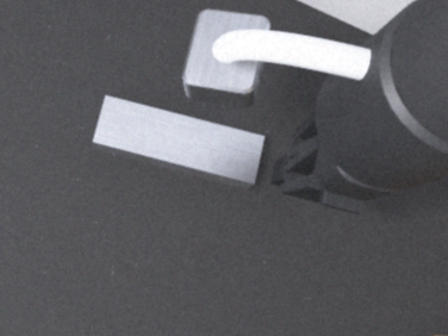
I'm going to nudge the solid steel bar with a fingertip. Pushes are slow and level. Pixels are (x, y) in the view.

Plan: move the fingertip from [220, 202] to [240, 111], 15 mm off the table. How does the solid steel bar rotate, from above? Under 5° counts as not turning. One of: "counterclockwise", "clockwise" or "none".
counterclockwise
